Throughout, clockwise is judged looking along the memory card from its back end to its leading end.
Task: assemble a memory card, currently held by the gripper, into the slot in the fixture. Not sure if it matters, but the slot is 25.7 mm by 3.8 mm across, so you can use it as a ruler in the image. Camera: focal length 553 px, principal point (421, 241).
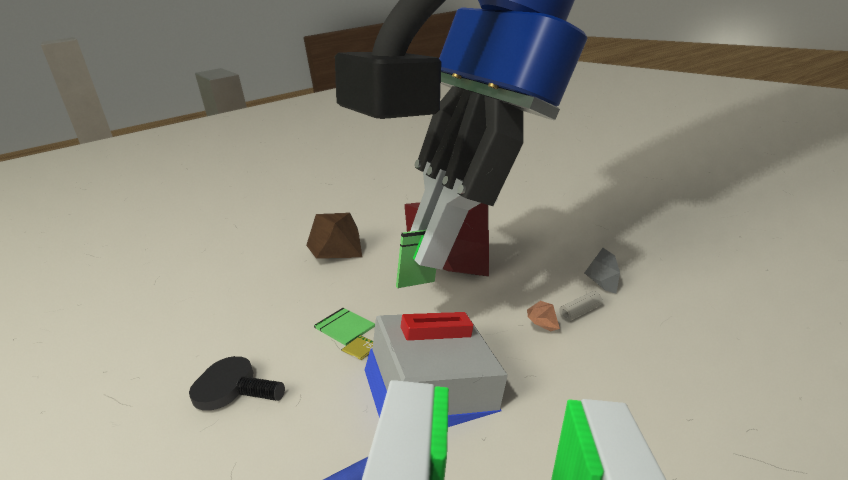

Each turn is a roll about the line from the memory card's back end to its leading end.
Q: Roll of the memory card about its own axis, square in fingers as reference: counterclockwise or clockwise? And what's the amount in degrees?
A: Counterclockwise, 5 deg
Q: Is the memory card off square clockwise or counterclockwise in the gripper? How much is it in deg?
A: Counterclockwise, 5 deg
